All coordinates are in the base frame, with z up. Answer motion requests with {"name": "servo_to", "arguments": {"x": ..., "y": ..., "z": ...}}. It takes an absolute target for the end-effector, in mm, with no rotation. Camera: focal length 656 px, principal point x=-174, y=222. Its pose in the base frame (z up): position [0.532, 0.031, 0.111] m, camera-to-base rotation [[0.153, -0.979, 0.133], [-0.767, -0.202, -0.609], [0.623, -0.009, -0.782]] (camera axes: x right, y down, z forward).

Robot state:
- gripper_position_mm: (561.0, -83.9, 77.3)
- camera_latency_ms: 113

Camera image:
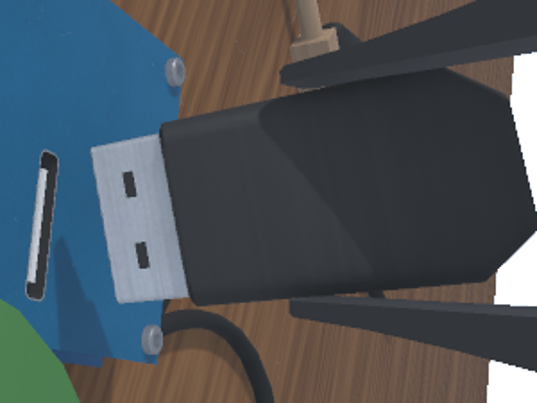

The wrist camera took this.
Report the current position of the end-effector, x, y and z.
(561.0, -83.9, 77.3)
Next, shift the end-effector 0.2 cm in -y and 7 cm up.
{"name": "servo_to", "arguments": {"x": 561.0, "y": -85.9, "z": 147.3}}
